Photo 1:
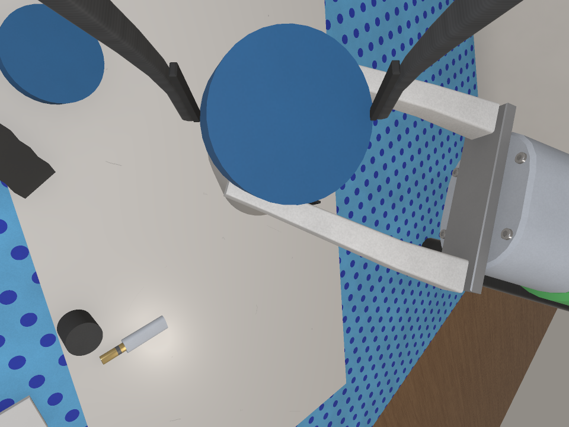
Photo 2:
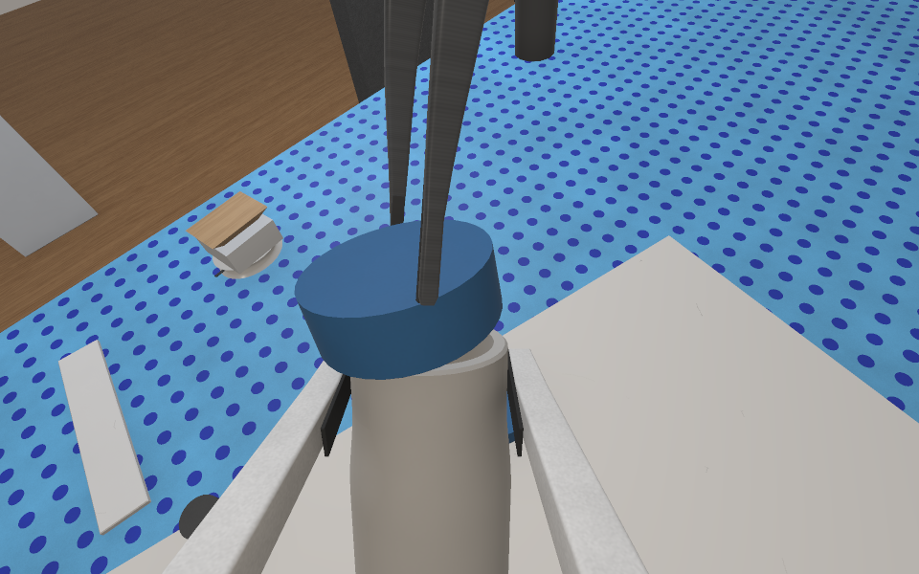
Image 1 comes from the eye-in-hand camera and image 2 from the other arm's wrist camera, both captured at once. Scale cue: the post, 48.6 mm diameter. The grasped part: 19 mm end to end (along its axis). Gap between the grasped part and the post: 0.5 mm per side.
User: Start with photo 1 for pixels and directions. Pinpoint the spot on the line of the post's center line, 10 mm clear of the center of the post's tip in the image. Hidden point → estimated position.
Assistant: (265, 104)
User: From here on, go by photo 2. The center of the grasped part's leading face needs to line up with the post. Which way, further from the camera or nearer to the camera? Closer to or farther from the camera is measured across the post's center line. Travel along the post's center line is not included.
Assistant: further
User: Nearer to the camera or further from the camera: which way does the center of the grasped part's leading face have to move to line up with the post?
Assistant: further
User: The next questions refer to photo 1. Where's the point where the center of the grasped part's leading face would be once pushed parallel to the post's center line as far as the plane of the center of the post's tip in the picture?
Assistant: (275, 130)
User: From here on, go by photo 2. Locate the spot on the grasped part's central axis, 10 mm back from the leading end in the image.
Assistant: (401, 287)
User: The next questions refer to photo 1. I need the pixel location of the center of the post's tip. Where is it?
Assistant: (264, 114)
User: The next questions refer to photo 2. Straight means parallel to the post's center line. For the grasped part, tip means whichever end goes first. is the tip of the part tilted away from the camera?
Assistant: yes
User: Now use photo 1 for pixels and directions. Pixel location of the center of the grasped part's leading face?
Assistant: (277, 122)
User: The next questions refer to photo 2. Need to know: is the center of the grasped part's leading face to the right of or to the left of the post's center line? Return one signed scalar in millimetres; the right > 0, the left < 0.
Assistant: -5
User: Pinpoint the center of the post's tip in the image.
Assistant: (429, 340)
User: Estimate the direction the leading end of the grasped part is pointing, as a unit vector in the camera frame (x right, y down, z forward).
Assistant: [0.19, 0.85, 0.49]
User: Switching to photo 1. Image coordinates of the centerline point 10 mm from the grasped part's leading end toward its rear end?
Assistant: (286, 120)
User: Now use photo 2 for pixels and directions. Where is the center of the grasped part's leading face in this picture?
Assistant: (410, 316)
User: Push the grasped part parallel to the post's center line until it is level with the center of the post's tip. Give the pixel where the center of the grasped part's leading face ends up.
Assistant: (411, 347)
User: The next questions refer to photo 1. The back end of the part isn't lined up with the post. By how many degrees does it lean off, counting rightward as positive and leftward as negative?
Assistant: +15°
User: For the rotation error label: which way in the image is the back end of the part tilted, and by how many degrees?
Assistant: Right, 15°
